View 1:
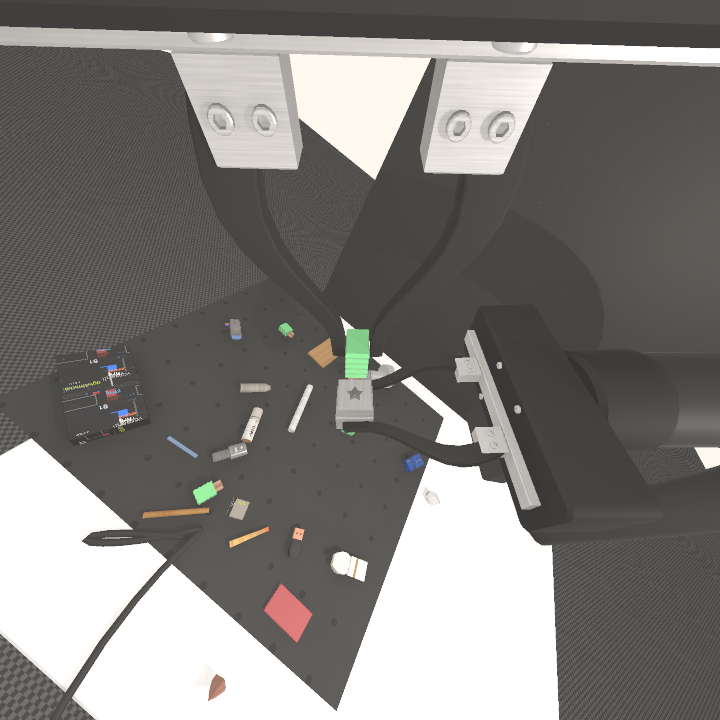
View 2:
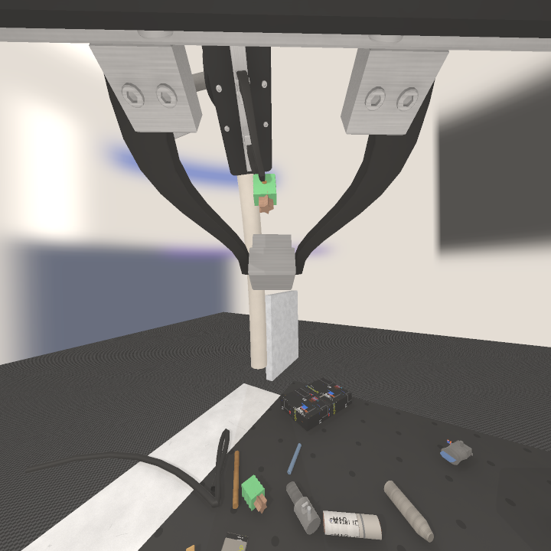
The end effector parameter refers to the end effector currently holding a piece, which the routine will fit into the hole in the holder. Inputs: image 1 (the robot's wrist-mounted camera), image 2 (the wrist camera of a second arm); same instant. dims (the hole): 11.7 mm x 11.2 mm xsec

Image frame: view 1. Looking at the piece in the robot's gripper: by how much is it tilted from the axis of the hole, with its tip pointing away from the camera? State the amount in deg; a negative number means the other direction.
+3
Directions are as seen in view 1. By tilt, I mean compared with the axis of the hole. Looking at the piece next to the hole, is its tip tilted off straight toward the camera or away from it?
Its tip is tilted off away from the camera.
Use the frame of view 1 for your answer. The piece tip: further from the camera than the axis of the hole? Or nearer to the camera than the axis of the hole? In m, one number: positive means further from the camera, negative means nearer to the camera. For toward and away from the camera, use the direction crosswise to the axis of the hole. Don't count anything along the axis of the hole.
-0.0046
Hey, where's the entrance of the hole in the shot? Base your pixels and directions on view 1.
(354, 393)
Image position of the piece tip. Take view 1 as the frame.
(355, 373)
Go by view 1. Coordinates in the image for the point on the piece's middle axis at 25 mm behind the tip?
(357, 346)
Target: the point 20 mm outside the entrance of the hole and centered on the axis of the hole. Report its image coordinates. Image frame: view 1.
(355, 376)
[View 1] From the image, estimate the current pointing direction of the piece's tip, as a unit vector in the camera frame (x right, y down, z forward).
[-0.05, 0.59, 0.81]
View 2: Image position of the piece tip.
(265, 209)
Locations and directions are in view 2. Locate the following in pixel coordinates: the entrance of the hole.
(272, 244)
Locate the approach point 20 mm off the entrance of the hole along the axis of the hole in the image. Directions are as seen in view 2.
(271, 220)
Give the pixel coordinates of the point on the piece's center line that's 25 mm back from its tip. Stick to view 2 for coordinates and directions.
(264, 184)
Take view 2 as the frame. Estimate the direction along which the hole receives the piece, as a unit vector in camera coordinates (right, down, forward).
[0.01, 0.91, -0.41]
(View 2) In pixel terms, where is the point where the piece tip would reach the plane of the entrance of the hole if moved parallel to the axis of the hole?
(265, 243)
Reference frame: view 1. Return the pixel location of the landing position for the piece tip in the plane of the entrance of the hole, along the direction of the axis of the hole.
(355, 399)
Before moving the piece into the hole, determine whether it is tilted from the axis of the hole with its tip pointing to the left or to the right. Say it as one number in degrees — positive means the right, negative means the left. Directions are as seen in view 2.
+3
